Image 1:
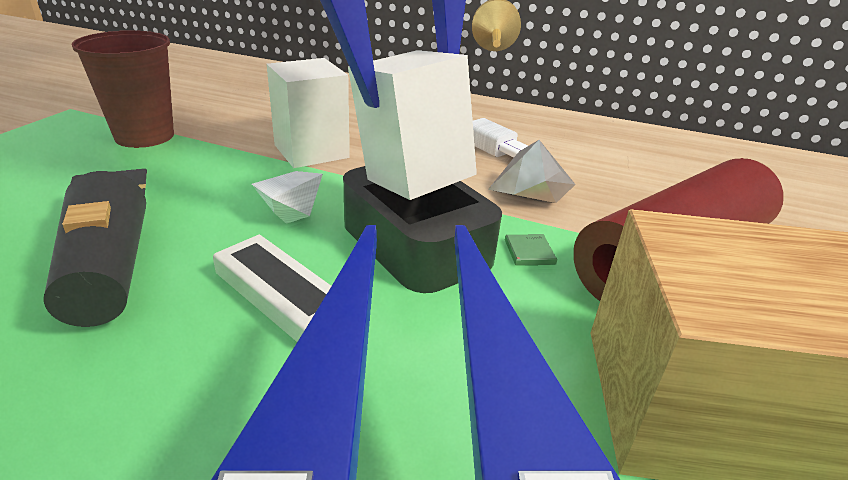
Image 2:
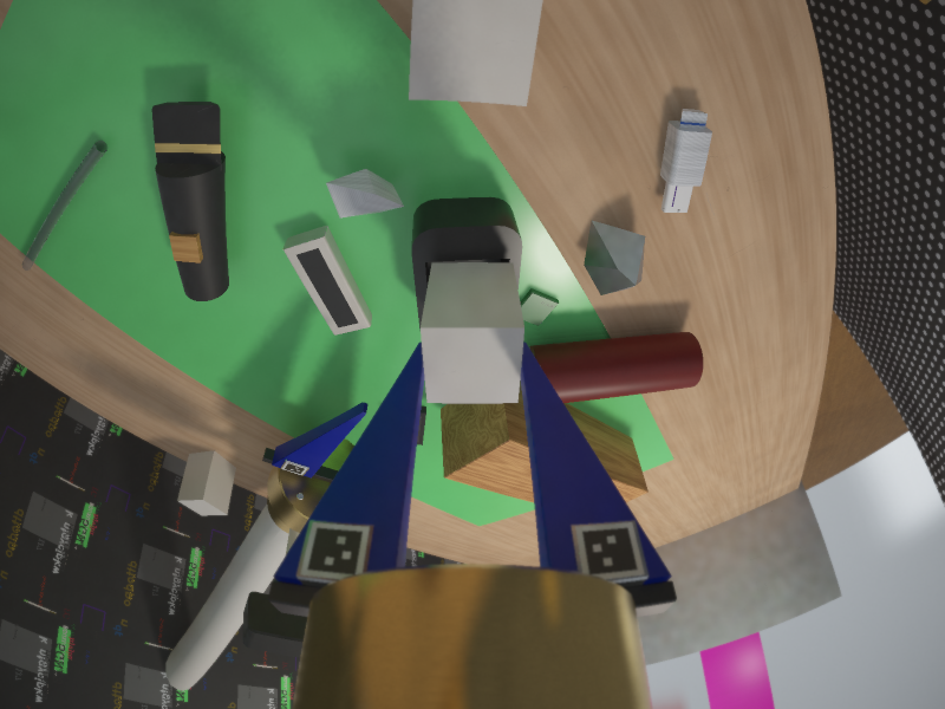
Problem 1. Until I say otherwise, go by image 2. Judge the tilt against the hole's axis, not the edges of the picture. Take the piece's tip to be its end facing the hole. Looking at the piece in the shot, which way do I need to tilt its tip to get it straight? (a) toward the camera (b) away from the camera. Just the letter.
a

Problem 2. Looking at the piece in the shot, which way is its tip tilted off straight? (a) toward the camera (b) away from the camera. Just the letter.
b

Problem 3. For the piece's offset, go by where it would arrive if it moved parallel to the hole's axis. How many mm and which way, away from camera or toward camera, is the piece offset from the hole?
2.6 mm toward the camera.

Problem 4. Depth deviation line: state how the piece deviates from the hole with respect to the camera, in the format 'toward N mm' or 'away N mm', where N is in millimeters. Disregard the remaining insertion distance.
toward 2.6 mm

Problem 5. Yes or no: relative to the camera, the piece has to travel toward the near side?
No

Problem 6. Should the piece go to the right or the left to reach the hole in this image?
The left

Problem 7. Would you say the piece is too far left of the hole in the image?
No

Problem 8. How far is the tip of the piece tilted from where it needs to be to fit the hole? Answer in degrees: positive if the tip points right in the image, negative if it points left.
+4°

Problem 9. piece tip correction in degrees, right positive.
-4

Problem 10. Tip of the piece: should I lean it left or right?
Left.
